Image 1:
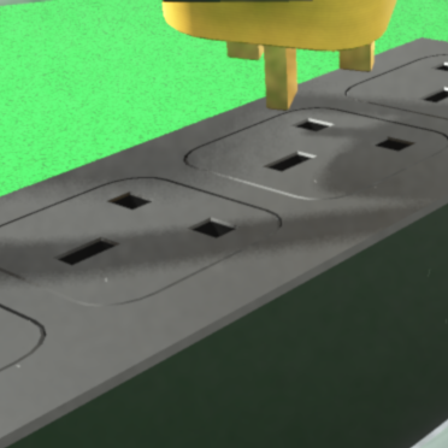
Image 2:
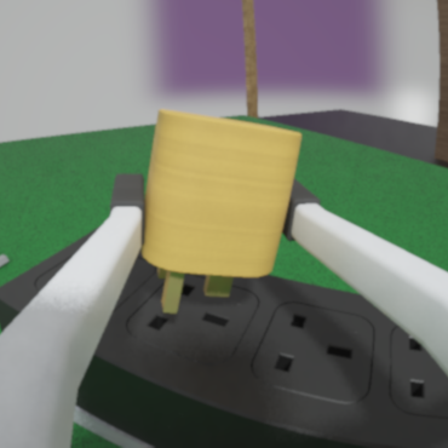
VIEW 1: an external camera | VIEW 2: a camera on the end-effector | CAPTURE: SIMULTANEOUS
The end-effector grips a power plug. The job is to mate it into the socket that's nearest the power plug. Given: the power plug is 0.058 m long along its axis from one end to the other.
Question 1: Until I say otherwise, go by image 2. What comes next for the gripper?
Tilt the power plug's tail end 7° to the left and 9° toward the viewer, pivoting on its leading end. Roll it 33° clockwise, as seen from its tail end. Move the power plug 1 mm to the right and 4 mm away from the viewer. Then slide it straight in.
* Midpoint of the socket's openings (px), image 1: [317, 148]
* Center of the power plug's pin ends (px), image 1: [290, 83]
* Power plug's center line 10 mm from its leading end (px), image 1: [289, 34]
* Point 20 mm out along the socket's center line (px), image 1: [304, 47]
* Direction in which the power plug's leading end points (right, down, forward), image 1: [-0.08, 0.80, 0.60]
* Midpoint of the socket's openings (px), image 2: [196, 312]
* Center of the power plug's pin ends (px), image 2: [194, 293]
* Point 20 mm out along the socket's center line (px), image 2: [199, 268]
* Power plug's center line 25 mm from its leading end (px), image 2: [208, 223]
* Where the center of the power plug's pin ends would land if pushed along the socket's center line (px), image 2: [192, 320]
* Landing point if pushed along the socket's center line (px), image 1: [299, 145]
